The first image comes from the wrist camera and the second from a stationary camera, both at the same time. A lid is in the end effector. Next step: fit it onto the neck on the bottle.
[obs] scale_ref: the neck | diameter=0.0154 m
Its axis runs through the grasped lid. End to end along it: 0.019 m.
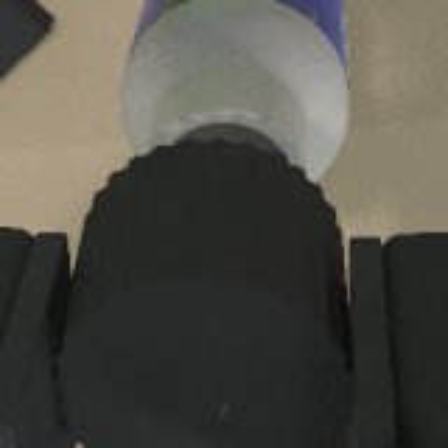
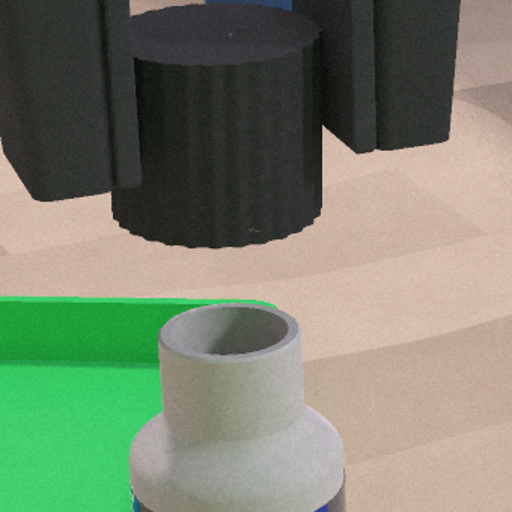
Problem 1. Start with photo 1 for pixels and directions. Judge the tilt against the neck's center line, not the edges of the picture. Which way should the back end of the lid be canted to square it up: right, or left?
It should be canted left.

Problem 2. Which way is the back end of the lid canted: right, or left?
It's canted right.

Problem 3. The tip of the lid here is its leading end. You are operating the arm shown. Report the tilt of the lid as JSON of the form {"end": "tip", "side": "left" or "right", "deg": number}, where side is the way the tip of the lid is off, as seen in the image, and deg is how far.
{"end": "tip", "side": "left", "deg": 2}

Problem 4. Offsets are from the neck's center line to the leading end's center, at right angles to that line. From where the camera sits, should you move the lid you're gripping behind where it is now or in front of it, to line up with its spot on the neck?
Behind
